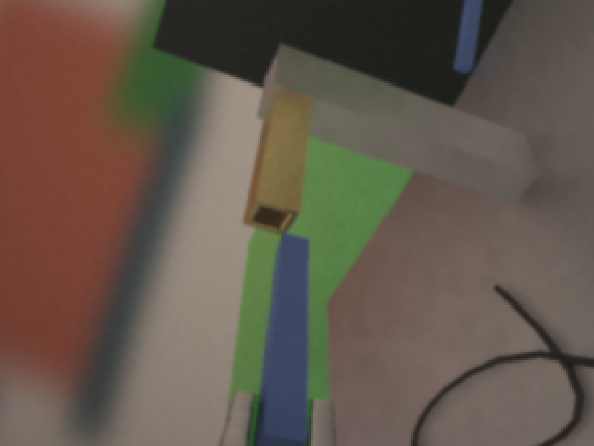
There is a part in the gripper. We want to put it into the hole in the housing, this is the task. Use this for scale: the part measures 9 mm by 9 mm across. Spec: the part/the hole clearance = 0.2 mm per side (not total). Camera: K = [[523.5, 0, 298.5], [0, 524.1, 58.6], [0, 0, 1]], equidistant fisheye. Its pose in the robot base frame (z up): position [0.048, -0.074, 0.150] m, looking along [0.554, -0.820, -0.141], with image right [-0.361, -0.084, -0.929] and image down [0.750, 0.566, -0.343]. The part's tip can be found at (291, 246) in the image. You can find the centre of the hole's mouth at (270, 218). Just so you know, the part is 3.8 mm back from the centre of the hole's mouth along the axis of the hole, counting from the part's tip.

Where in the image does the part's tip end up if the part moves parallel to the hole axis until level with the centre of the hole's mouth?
(292, 237)

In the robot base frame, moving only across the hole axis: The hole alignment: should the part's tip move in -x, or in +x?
-x

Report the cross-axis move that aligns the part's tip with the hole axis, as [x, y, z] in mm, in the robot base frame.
[-6.3, 0.0, 9.9]

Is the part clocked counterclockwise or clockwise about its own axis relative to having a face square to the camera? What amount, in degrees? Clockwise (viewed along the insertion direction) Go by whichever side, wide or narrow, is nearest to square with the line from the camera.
Can't tell exactly from this view: somewhere between 21° clockwise and 8° counterclockwise. I'd look again from closer, or from another side.

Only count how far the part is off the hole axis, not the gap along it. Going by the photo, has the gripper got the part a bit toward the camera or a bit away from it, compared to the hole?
A bit away from the camera, 8.7 mm.

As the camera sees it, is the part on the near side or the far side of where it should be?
the far side

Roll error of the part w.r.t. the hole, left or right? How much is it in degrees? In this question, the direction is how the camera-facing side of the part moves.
Unclear from this view: somewhere between 17° left and 12° right. I'd look again from closer, or from another side.

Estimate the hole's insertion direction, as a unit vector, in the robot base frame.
[0.00, -1.00, 0.00]

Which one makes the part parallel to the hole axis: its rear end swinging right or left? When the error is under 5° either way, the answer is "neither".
neither

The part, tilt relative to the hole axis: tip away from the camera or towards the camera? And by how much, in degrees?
away, 21°

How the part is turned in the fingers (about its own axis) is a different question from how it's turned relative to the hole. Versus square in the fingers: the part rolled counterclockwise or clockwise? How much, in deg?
Can't tell exactly from this view: probably between 18° clockwise and 10° counterclockwise. I'd look again from closer, or from another side.
